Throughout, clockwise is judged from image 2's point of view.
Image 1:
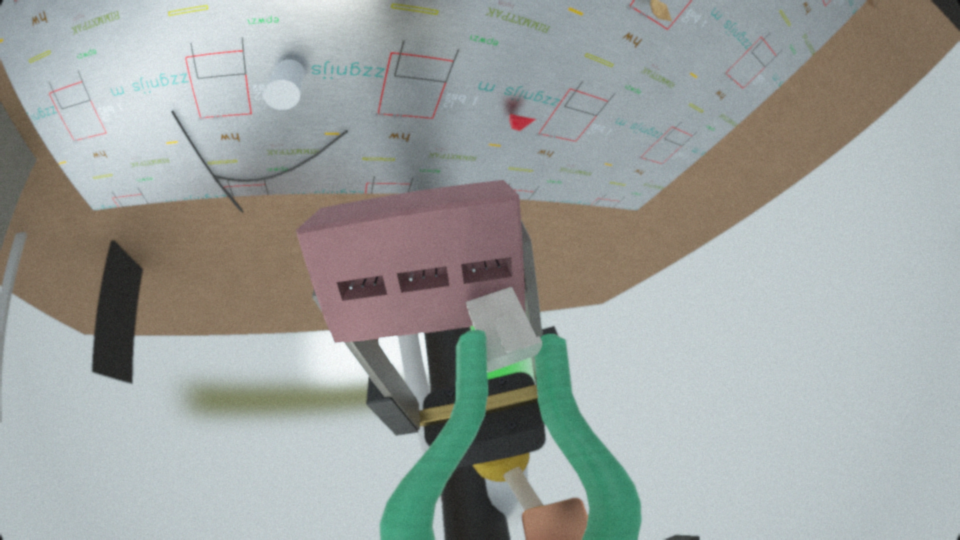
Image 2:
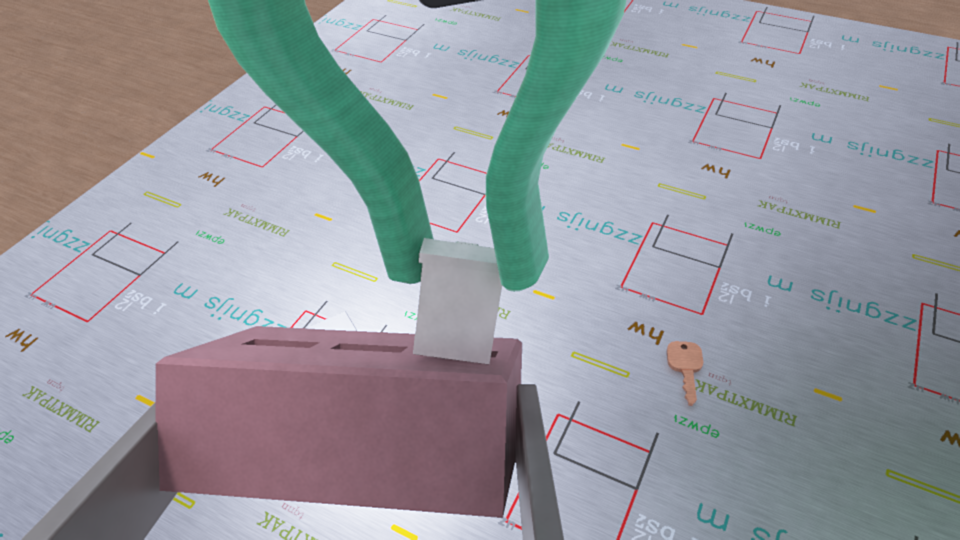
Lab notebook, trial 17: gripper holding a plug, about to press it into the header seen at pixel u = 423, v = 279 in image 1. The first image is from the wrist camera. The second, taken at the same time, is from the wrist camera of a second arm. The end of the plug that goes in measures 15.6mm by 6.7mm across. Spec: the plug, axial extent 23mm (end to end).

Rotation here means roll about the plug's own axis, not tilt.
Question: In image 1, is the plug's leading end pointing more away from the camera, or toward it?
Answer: Away

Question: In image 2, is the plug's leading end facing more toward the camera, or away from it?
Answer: Away

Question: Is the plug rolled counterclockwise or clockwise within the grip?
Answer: Counterclockwise

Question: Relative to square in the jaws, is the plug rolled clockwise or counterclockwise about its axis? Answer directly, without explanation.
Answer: Counterclockwise
